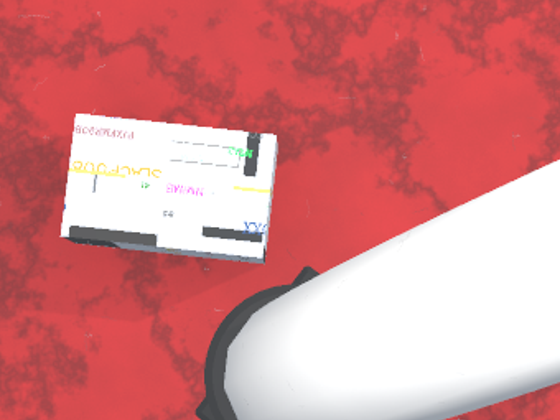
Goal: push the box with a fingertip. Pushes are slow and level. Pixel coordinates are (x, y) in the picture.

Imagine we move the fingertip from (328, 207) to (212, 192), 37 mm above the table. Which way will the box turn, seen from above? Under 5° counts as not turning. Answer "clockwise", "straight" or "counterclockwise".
straight
